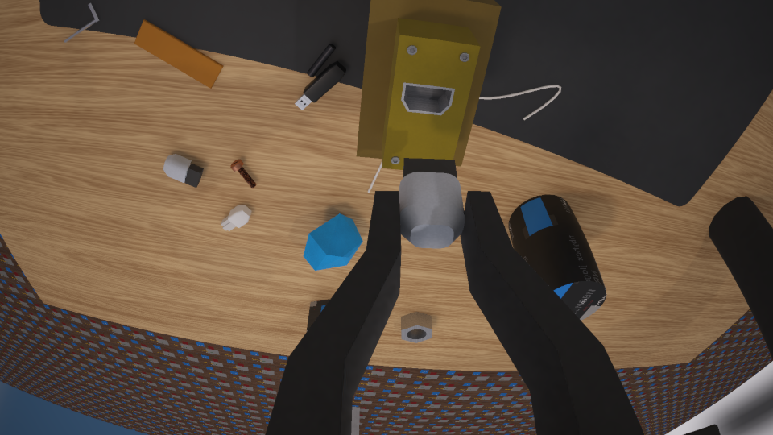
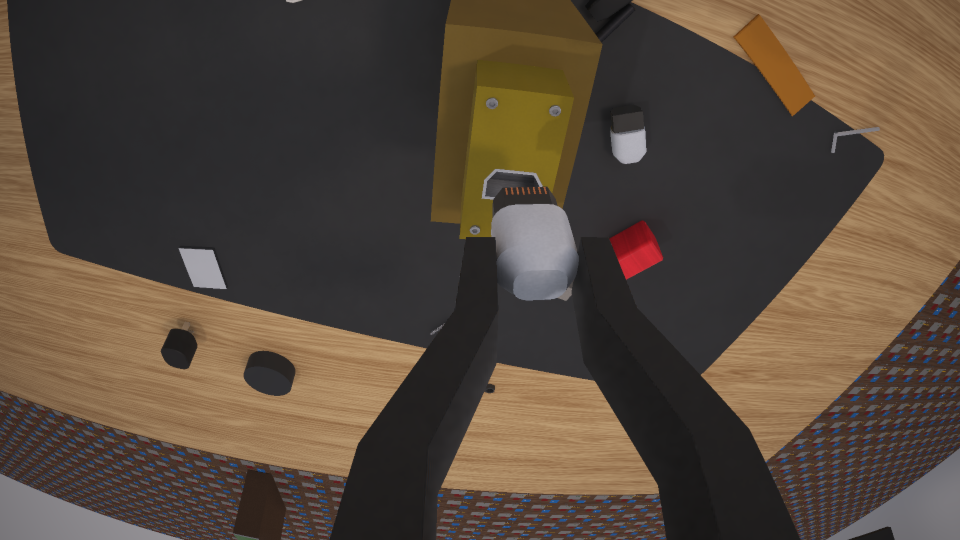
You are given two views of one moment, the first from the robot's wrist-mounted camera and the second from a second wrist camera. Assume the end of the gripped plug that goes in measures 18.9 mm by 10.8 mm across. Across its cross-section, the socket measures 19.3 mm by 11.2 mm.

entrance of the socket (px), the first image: (426, 99)
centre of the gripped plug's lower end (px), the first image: (428, 170)
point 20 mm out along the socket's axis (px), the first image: (431, 123)
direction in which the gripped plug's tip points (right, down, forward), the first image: [0.05, -0.67, 0.74]
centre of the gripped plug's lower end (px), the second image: (524, 201)
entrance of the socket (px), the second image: (513, 186)
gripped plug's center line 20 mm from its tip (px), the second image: (532, 244)
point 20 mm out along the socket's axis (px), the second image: (516, 219)
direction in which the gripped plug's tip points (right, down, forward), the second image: [-0.05, -0.69, 0.72]
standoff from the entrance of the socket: 30.3 mm
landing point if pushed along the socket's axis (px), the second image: (517, 151)
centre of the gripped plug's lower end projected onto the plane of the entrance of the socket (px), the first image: (422, 129)
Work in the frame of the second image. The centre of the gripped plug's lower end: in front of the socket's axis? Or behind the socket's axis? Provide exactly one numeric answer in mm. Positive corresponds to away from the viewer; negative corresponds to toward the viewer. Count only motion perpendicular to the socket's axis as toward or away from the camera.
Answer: -14.3
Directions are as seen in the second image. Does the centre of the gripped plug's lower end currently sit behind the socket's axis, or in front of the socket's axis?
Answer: in front
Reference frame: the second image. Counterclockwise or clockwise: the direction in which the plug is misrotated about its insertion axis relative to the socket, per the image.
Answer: counterclockwise
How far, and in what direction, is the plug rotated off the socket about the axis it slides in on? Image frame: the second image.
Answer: 6.5 degrees counterclockwise
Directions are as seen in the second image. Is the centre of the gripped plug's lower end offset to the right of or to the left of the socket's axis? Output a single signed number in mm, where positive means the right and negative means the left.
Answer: 3.1
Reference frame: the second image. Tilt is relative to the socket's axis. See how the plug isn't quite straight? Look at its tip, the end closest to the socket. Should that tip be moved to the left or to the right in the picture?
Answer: Right
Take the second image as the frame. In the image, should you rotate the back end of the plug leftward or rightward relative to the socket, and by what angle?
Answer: Leftward, 2.6°
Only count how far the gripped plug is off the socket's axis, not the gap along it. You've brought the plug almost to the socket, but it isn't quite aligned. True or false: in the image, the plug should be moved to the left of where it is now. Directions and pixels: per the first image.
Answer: False
